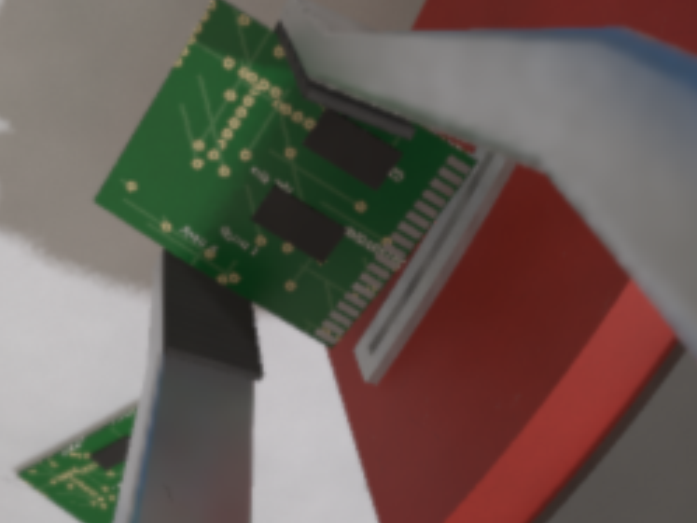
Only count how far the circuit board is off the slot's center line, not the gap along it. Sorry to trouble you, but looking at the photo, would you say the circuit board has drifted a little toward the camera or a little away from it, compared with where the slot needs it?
away
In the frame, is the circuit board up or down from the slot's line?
It's down from the line in the frame.
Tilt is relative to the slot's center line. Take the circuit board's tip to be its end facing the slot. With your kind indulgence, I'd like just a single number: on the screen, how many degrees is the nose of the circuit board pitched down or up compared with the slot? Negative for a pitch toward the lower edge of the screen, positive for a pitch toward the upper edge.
-12°
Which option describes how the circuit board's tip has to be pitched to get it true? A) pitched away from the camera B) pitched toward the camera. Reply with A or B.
A
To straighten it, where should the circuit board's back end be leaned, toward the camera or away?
It should be leaned toward the camera.
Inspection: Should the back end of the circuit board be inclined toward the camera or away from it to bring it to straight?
The back end should be inclined 13° toward the camera.
